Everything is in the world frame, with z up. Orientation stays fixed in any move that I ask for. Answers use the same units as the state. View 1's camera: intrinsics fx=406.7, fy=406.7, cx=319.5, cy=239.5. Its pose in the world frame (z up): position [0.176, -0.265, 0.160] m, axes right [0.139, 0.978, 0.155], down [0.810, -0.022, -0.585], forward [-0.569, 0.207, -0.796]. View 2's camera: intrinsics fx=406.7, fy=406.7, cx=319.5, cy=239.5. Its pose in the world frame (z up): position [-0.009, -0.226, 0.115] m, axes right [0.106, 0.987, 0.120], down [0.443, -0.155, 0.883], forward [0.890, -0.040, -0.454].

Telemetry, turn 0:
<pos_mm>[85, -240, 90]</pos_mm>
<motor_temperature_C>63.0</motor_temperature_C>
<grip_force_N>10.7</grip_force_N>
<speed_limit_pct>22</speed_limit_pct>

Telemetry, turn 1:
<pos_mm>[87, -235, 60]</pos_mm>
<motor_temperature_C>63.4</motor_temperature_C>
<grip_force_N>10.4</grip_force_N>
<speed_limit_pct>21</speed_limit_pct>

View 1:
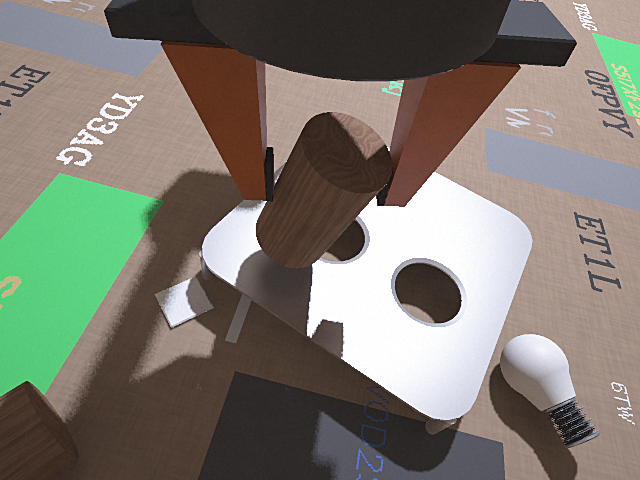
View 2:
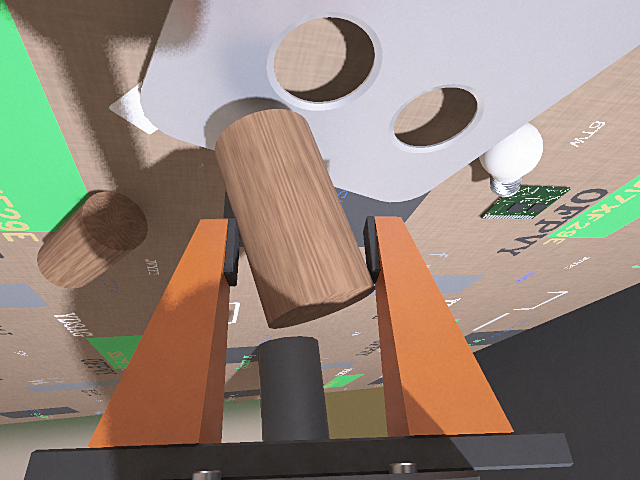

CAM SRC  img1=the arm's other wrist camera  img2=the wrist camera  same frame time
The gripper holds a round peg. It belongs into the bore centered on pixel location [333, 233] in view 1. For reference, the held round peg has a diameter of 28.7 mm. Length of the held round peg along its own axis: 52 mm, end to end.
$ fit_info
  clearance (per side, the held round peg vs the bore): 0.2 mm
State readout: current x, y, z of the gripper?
[87, -235, 60]

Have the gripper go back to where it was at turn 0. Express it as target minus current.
[-2, -5, 30]
